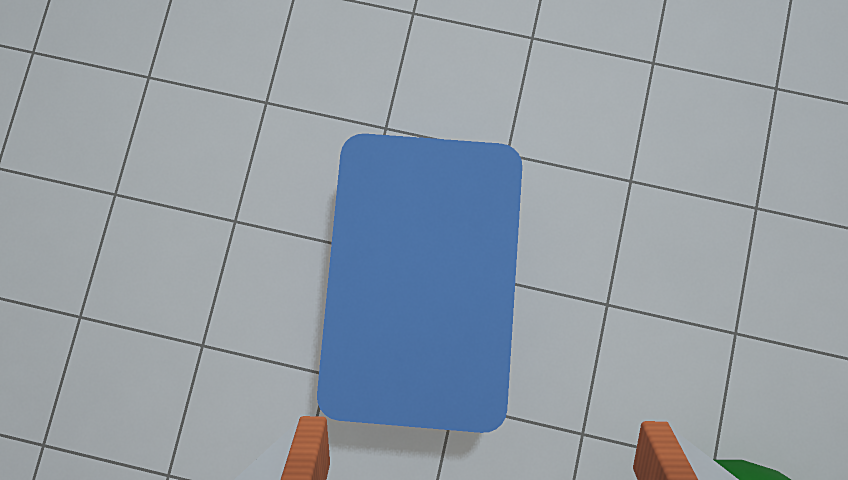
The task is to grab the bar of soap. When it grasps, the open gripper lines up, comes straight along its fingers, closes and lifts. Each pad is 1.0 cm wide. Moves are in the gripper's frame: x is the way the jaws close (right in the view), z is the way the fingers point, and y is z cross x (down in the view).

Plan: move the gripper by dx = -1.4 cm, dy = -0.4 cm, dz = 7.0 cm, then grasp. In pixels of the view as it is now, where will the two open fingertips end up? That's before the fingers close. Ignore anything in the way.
(319, 268) and (519, 270)

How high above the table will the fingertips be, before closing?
1.0 cm

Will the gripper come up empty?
No
